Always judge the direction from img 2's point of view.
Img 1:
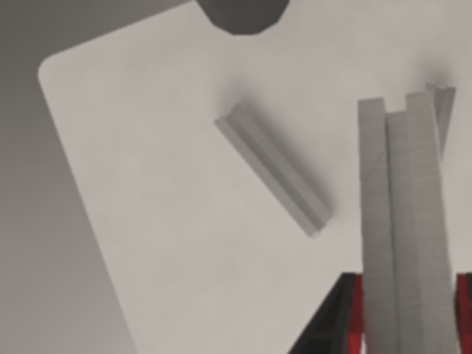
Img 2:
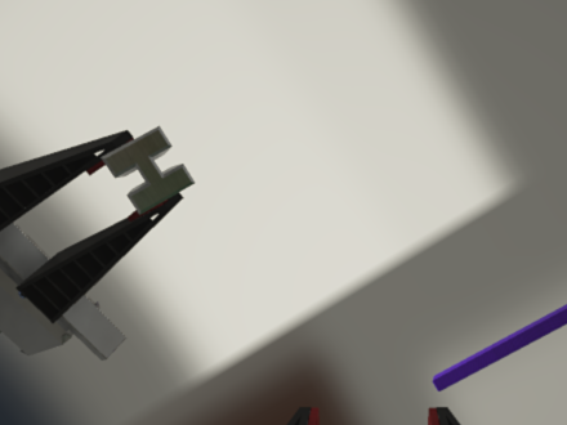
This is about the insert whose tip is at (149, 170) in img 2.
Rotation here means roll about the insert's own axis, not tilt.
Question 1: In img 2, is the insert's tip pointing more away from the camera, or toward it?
Toward

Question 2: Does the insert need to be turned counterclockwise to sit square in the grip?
Yes

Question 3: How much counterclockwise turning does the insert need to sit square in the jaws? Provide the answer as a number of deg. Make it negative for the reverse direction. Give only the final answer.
7.0
